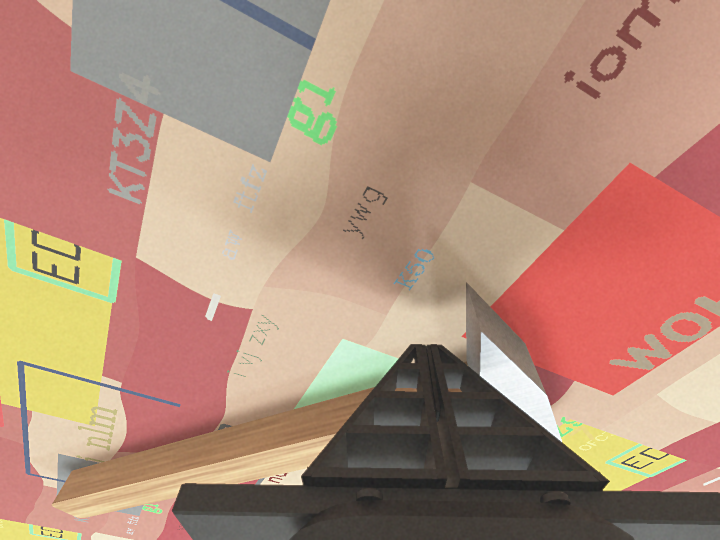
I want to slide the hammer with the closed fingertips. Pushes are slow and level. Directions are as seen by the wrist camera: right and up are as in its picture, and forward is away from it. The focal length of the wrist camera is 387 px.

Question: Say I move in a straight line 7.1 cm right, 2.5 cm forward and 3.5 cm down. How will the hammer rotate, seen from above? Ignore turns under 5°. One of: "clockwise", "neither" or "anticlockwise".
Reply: clockwise

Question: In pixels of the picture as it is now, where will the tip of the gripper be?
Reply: (605, 430)

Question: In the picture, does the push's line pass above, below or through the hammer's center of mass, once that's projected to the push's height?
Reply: Above it

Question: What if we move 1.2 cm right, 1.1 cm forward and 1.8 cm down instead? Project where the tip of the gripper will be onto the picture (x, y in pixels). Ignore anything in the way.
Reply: (455, 396)

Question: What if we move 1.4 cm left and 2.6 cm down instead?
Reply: (378, 435)

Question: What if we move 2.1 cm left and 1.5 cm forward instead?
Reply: (356, 340)

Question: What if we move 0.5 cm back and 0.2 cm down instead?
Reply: (427, 361)
